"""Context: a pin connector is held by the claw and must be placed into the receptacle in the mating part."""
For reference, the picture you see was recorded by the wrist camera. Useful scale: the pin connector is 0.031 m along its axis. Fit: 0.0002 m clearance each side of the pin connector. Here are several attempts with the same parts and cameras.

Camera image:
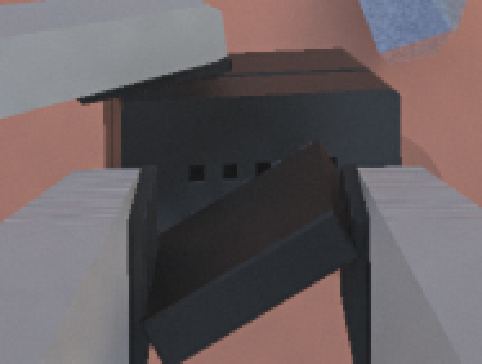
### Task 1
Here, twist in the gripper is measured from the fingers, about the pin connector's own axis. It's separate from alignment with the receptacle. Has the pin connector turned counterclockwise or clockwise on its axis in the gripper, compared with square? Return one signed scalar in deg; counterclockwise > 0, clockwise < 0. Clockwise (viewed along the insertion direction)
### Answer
+30.1

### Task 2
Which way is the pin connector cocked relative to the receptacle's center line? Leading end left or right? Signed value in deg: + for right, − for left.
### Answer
+10.0

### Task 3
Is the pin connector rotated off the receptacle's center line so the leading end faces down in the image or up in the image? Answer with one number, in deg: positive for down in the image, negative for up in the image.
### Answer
-0.1

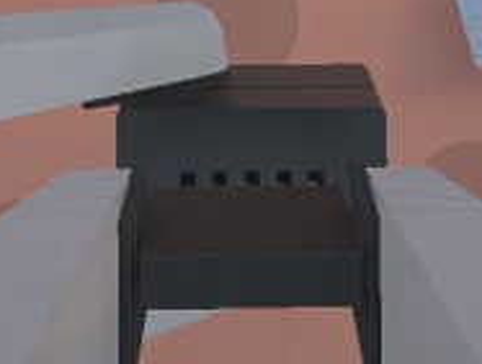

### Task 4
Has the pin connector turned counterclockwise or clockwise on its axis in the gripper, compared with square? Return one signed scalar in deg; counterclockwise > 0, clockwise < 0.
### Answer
0.0

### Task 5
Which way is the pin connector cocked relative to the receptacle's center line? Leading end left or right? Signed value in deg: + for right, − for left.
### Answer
-1.3

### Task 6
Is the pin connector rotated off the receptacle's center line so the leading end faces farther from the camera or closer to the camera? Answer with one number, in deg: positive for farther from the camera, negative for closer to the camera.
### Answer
+2.6
